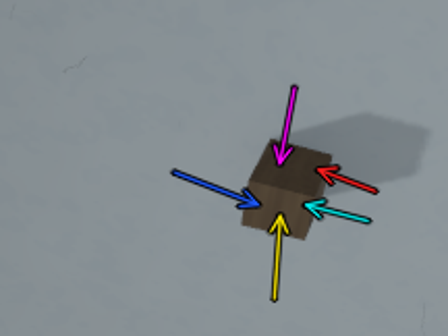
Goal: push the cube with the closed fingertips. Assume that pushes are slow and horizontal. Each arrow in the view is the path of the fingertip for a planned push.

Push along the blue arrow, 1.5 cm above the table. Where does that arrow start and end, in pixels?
From [174, 172] to [257, 204]

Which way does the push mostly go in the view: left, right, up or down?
right

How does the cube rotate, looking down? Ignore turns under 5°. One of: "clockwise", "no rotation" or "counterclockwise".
counterclockwise
